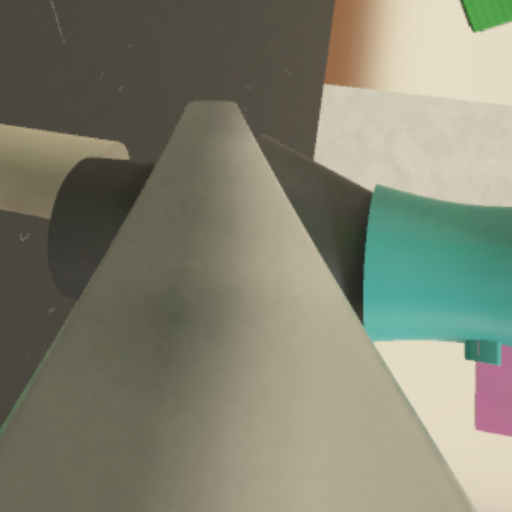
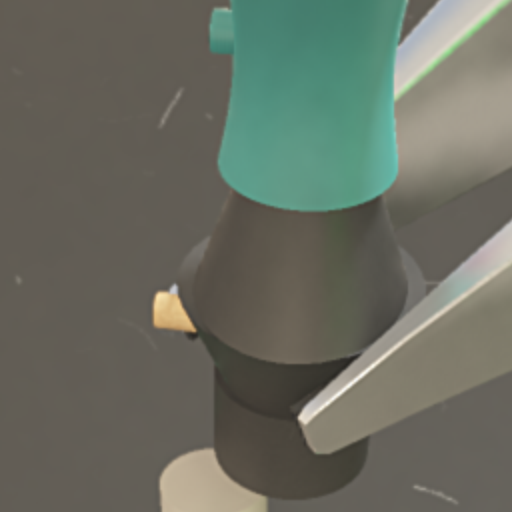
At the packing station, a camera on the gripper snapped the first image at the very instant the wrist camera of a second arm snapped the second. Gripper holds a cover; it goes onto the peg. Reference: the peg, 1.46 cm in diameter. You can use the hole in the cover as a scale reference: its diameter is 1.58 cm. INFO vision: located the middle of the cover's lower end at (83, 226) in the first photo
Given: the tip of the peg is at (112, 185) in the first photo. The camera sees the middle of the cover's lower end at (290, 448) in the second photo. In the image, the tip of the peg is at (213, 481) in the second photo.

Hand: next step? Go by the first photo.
Swing the cover's tail end 3.6 degrees down in the image and 2.7 degrees farther from the camera, pivoting on its leading end. Shift the cover 7 mm up in the image and 10 mm farther from the camera. Then guide it straight on.

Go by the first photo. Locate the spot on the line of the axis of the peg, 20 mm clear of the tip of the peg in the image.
(225, 204)

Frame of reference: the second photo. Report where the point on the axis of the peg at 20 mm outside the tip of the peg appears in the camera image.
(207, 359)

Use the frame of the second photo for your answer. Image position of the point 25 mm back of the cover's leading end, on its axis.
(299, 298)

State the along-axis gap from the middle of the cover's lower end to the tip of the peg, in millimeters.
1

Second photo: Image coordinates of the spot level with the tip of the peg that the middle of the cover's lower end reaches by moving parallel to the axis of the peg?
(290, 453)

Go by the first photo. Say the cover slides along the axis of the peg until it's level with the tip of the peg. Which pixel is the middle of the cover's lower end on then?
(78, 225)
